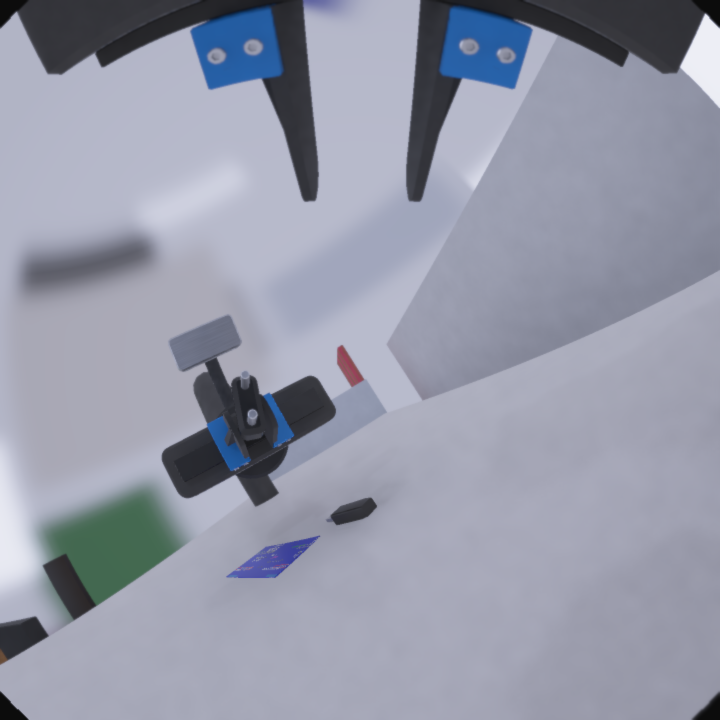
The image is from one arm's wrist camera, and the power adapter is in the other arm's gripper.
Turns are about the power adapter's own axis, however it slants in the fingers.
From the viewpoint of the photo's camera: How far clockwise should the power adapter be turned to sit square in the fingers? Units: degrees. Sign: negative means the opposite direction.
-17
